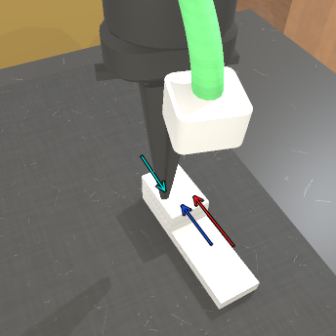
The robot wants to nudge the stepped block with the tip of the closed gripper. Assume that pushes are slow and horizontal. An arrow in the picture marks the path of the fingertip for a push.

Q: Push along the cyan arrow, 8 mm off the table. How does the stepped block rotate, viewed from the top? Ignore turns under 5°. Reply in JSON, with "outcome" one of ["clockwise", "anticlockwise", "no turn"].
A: {"outcome": "no turn"}
